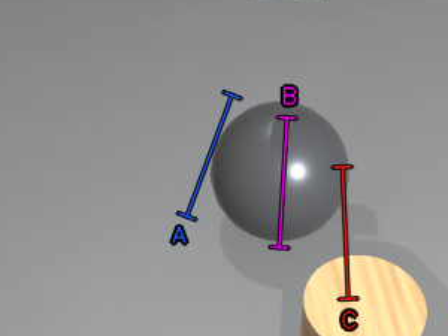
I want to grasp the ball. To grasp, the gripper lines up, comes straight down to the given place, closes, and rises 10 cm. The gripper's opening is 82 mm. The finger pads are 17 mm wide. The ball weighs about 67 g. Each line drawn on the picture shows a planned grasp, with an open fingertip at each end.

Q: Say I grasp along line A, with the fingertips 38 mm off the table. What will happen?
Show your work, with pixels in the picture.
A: Open fingertips: (186, 216) and (232, 95)
Way in: clear.
The fingers overlap it by 13 mm from their tips.
They meet a corner or a slope.
That's too steep for friction to hold.
Answer: It slips out as the fingers close.
